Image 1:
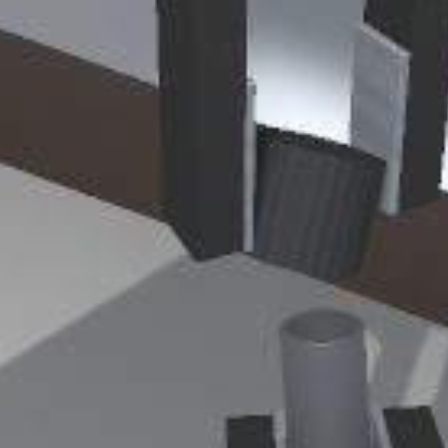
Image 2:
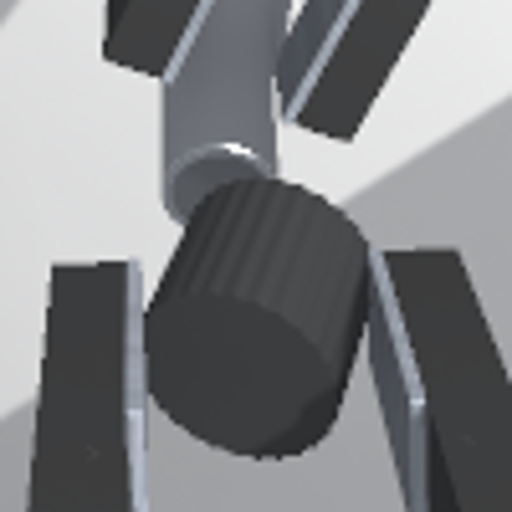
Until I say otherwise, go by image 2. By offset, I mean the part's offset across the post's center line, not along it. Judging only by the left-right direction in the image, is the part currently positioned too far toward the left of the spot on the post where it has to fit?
No
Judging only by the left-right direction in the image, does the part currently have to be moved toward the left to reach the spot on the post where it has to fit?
Yes
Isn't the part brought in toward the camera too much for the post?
Yes
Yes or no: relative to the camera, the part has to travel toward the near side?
No
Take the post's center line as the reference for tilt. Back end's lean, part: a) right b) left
b
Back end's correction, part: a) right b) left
a
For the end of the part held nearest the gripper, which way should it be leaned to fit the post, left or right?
right
